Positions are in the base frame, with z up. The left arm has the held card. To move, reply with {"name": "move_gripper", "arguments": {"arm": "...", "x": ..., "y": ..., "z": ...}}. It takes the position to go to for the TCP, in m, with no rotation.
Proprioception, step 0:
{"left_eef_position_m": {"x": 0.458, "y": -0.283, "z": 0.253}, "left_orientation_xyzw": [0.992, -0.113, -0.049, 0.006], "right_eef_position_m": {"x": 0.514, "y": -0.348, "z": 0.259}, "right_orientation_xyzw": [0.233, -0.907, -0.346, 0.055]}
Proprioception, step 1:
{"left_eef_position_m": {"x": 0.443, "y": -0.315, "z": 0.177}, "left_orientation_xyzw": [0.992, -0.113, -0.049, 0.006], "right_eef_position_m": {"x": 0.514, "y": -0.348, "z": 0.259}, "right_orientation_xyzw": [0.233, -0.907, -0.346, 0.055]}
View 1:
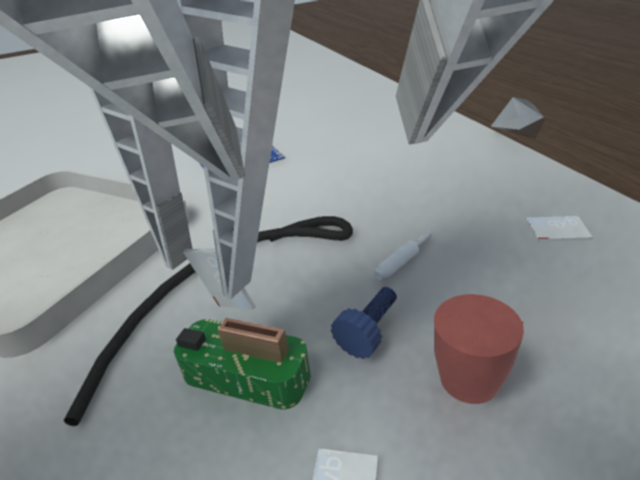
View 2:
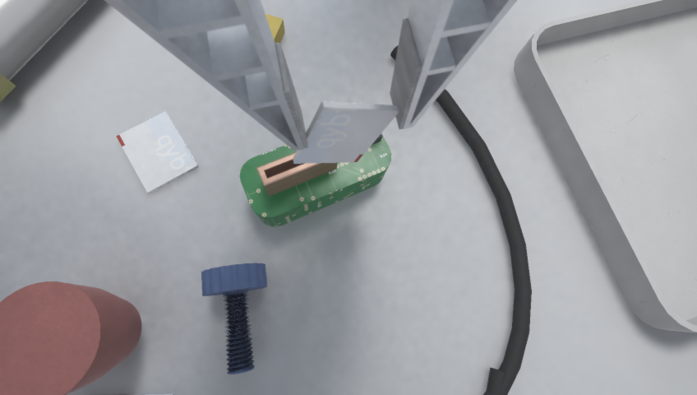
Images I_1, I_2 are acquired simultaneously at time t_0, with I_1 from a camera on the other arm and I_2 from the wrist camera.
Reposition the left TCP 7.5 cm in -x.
{"name": "move_gripper", "arguments": {"arm": "left", "x": 0.368, "y": -0.315, "z": 0.177}}
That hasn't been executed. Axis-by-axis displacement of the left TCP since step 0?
{"x": -0.015, "y": -0.032, "z": -0.076}
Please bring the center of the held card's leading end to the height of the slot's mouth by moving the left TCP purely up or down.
{"name": "move_gripper", "arguments": {"arm": "left", "x": 0.443, "y": -0.315, "z": 0.171}}
